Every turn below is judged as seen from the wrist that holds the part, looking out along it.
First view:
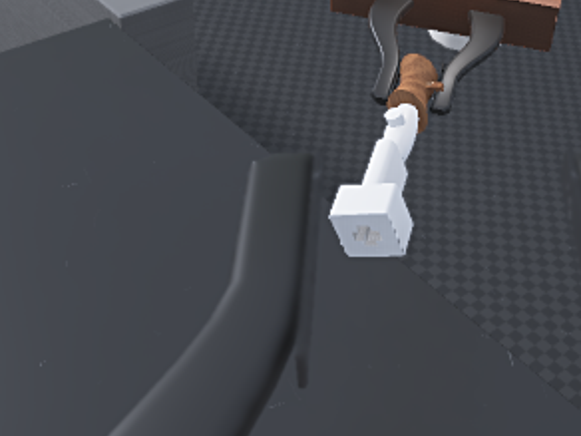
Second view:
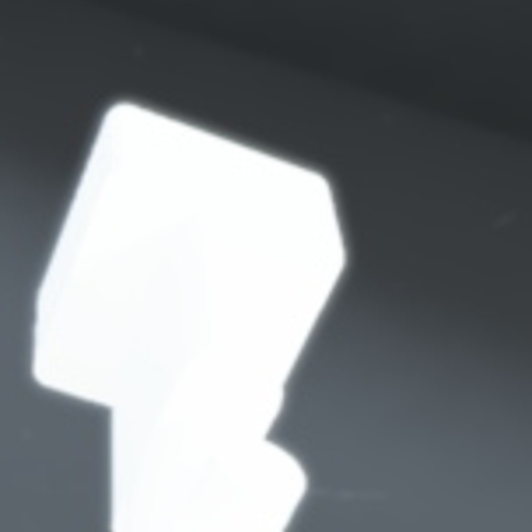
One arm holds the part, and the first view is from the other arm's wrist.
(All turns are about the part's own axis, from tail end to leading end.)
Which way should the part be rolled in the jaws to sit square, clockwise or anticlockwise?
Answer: Anticlockwise
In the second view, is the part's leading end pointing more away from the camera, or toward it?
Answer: Away
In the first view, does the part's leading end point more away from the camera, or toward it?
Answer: Toward
